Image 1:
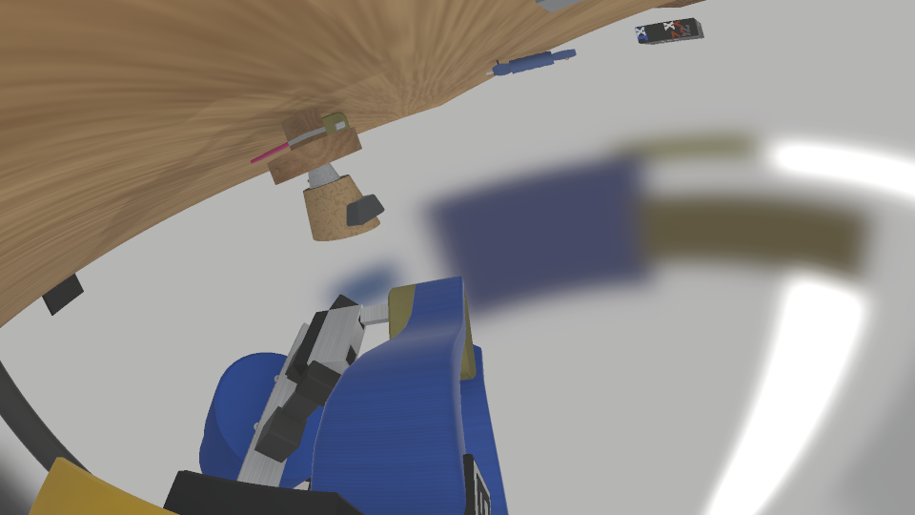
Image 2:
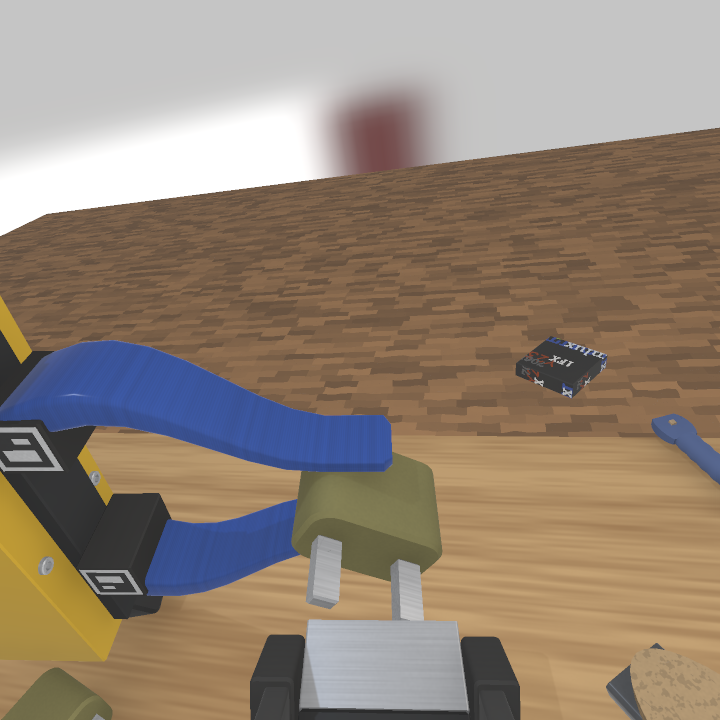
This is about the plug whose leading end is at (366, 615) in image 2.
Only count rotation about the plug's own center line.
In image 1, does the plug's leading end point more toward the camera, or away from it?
Away
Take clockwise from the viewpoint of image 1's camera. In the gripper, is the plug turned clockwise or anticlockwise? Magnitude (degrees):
29.1° anticlockwise
